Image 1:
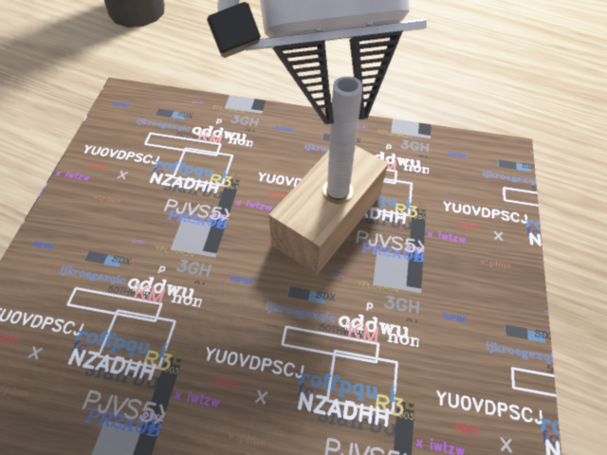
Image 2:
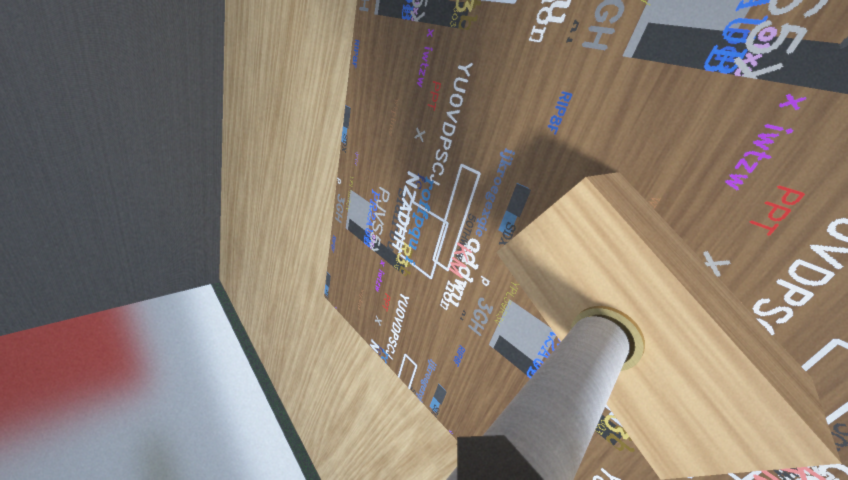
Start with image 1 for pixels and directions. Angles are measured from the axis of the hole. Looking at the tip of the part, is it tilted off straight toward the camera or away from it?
Toward

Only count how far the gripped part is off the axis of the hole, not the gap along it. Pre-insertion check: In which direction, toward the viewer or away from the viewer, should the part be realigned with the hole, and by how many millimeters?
Away from the viewer, 1.2 mm

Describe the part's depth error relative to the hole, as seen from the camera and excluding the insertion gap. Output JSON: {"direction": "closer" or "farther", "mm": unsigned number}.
{"direction": "closer", "mm": 1.2}
